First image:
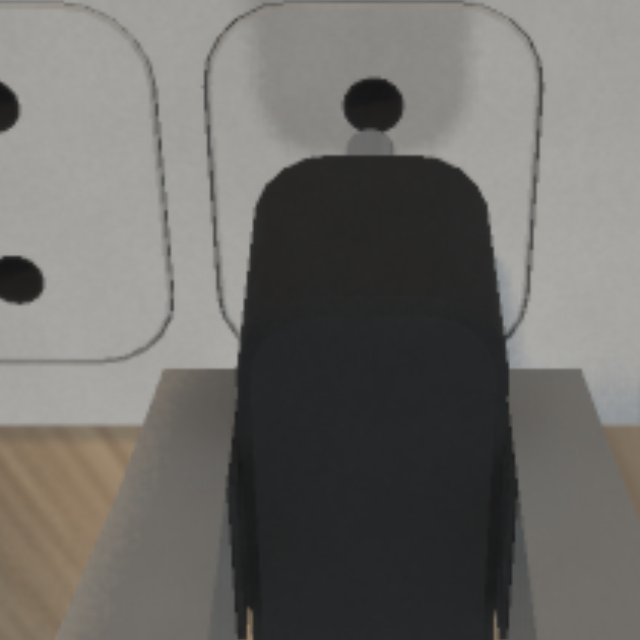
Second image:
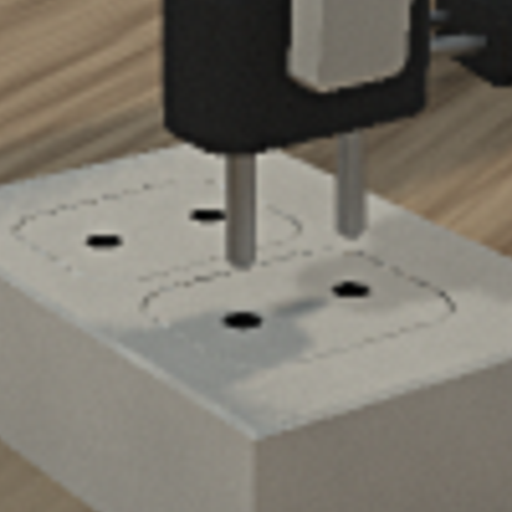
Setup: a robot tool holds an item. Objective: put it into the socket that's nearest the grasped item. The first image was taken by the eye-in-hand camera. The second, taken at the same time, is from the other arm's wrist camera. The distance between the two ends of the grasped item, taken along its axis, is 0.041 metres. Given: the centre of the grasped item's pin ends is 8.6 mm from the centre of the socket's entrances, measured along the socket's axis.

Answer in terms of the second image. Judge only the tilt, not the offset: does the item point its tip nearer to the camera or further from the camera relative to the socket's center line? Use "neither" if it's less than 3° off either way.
neither

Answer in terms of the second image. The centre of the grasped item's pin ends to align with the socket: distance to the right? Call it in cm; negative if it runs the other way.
0.03

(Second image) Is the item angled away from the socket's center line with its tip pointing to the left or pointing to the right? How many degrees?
0°
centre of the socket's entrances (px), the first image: (373, 196)
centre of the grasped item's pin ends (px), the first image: (370, 241)
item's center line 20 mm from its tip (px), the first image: (371, 362)
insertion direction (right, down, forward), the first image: [0.00, -0.59, 0.81]
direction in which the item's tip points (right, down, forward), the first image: [-0.01, -0.59, 0.81]
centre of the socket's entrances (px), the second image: (297, 305)
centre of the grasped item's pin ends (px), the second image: (295, 247)
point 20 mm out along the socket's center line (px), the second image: (298, 171)
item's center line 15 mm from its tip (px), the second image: (296, 146)
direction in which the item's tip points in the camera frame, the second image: [0.00, 0.97, 0.26]
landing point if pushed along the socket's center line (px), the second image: (295, 304)
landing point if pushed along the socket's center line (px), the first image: (370, 197)
